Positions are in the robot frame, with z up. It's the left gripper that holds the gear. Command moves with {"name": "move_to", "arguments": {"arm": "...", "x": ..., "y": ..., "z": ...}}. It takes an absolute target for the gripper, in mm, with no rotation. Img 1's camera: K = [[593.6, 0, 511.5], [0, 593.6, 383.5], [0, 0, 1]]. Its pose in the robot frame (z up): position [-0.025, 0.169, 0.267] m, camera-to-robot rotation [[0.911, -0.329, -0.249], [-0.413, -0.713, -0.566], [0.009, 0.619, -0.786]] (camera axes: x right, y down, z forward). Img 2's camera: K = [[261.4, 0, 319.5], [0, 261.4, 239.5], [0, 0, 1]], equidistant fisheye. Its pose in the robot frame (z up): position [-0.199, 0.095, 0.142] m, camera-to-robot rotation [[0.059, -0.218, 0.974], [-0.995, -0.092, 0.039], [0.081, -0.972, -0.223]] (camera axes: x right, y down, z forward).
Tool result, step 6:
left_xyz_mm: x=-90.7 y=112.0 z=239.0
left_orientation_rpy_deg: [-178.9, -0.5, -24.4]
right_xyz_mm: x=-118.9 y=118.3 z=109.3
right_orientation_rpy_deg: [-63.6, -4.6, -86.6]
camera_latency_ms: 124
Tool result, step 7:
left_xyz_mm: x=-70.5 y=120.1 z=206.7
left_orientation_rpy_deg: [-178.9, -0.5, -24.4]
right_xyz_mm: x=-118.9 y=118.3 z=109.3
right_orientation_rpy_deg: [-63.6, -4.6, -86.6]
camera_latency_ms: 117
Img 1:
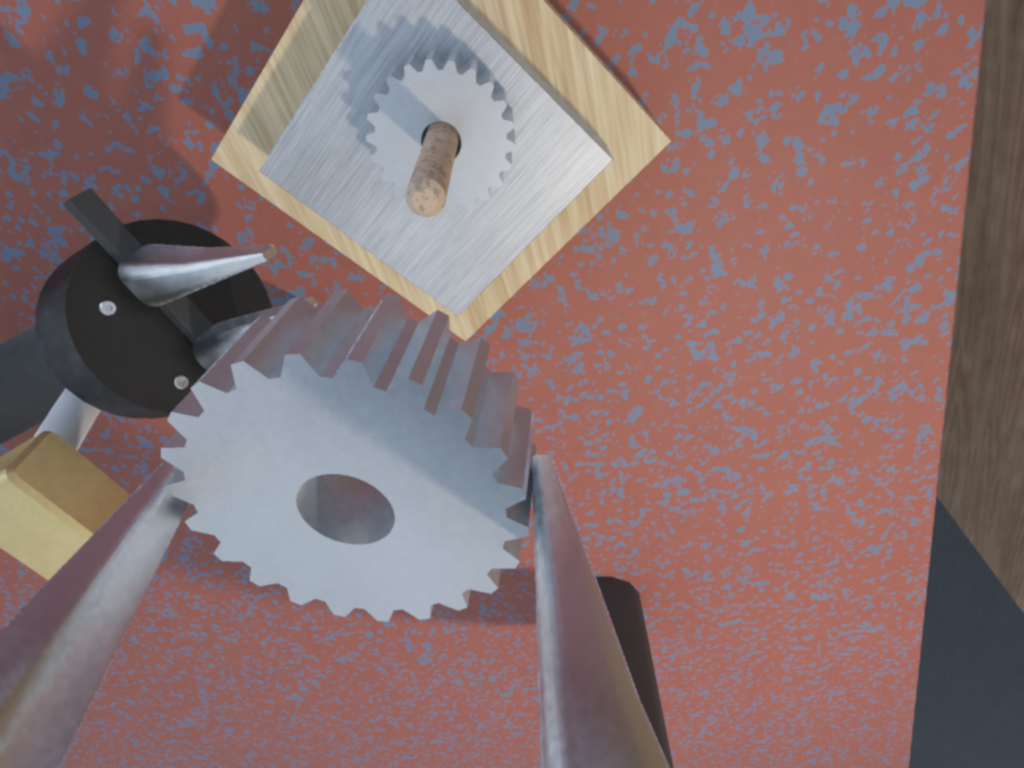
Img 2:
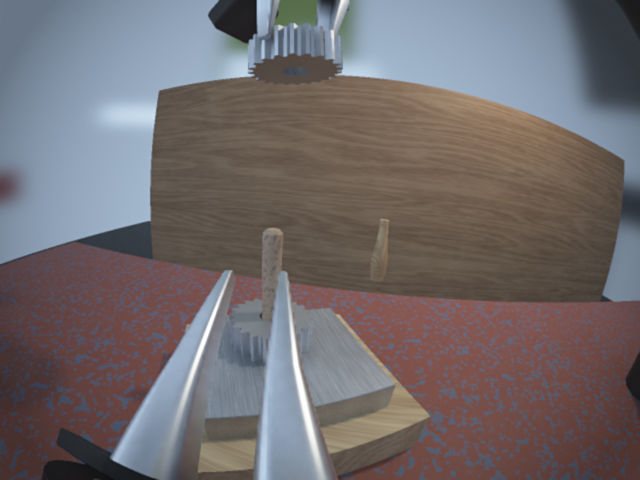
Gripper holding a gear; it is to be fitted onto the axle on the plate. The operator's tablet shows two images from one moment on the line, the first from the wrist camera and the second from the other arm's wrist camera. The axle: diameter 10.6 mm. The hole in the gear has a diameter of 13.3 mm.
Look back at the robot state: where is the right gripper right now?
x=-118.9 y=118.3 z=109.3
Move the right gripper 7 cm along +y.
{"name": "move_to", "arguments": {"arm": "right", "x": -118.9, "y": 188.3, "z": 109.3}}
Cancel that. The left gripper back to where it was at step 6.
{"name": "move_to", "arguments": {"arm": "left", "x": -90.7, "y": 112.0, "z": 239.0}}
